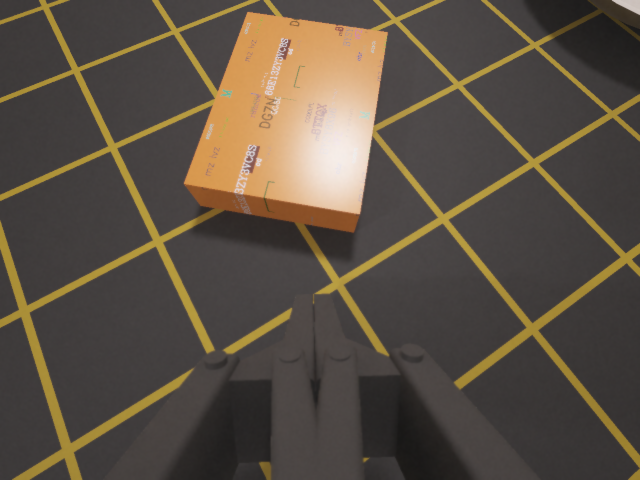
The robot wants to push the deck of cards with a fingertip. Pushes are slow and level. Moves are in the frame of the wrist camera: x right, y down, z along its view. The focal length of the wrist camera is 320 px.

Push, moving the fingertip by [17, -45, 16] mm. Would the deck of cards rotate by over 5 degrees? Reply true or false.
true

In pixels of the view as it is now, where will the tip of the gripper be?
[359, 191]

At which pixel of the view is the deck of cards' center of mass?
[297, 115]

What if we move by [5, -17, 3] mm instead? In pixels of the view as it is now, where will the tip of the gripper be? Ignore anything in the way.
[328, 268]
